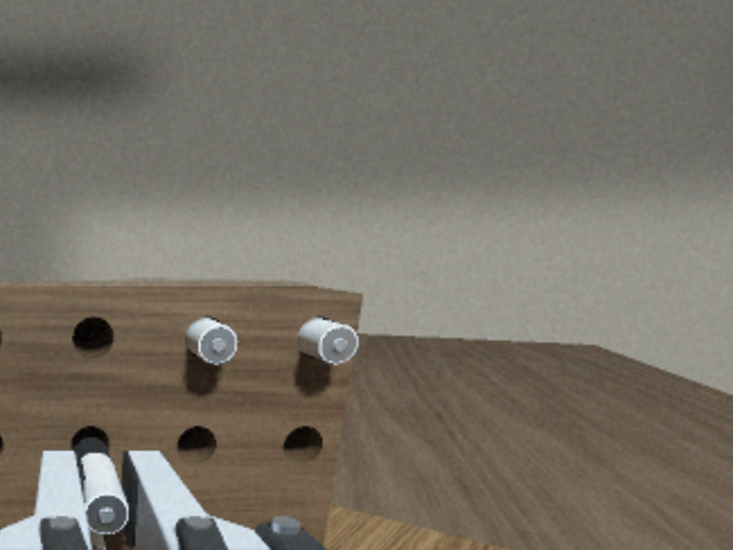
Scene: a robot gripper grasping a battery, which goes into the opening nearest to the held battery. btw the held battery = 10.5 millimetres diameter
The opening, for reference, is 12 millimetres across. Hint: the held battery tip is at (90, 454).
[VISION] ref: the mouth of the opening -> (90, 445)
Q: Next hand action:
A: Move the battery 0.6 mm to the right. Then push it straight in.
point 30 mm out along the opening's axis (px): (99, 479)
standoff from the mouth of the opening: 7.3 mm
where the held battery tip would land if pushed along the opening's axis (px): (88, 446)
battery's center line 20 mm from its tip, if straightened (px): (96, 477)
